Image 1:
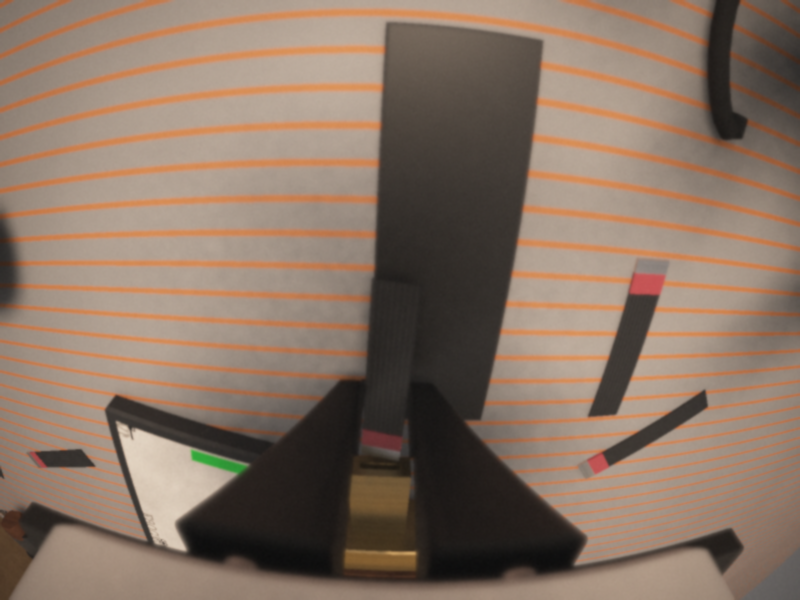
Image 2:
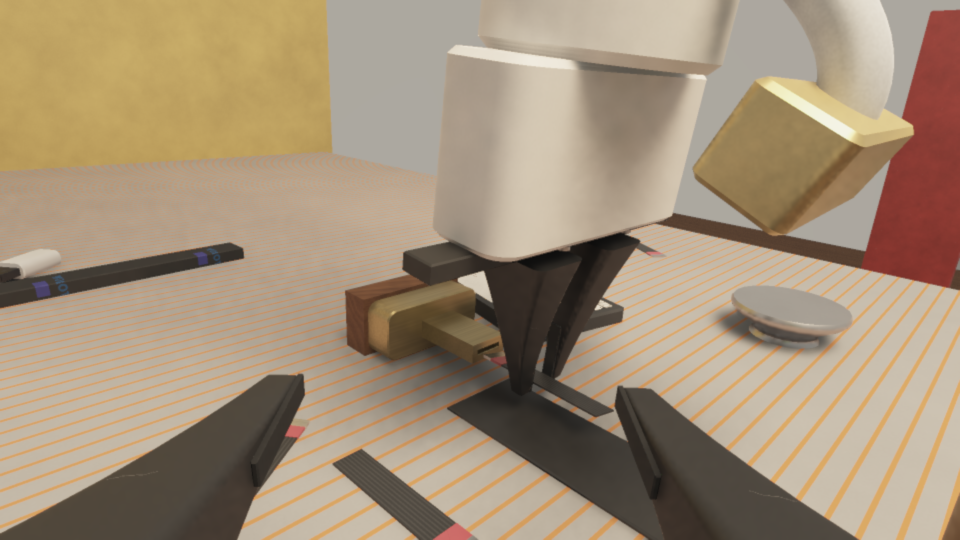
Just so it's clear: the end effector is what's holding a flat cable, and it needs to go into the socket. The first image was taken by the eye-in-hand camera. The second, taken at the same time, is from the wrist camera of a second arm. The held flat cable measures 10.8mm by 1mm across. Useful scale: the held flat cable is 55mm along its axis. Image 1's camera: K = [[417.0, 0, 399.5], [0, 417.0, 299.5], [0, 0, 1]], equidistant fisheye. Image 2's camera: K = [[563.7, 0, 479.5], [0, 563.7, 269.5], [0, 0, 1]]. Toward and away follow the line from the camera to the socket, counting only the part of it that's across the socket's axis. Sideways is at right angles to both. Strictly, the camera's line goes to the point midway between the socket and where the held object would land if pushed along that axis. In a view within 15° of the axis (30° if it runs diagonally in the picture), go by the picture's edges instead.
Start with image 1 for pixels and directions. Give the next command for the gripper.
Swing the flat cable's rear end 2° left, pivoting on its tip. Turn it 10° counterclockwise, as seen from its rear end. Move the flat cable 0.0015 m towards the camera. Then guide it straight in.
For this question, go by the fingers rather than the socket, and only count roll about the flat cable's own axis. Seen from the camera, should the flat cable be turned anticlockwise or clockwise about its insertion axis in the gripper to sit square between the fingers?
Anticlockwise
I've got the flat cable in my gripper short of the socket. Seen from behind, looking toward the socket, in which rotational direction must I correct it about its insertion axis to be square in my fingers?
Counter-clockwise
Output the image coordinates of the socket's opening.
(380, 466)
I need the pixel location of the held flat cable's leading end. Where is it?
(380, 456)
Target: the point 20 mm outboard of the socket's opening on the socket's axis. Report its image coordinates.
(381, 416)
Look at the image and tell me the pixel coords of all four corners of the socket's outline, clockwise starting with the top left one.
(359, 462), (400, 464), (400, 469), (359, 467)
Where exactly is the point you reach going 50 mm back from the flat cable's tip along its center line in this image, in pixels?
(395, 300)
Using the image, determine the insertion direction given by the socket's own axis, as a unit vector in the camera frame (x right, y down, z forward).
[-0.05, 0.88, 0.46]
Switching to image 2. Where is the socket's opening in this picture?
(488, 348)
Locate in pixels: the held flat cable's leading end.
(493, 354)
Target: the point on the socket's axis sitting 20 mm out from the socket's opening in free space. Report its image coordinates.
(525, 366)
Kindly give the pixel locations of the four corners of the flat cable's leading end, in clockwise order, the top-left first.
(483, 354), (502, 351), (502, 353), (483, 357)
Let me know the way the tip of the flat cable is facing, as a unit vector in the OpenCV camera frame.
[-0.67, -0.26, 0.70]
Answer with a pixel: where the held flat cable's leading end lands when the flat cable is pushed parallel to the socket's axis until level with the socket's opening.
(488, 351)
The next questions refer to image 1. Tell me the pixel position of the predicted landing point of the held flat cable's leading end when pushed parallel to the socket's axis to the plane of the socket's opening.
(380, 462)
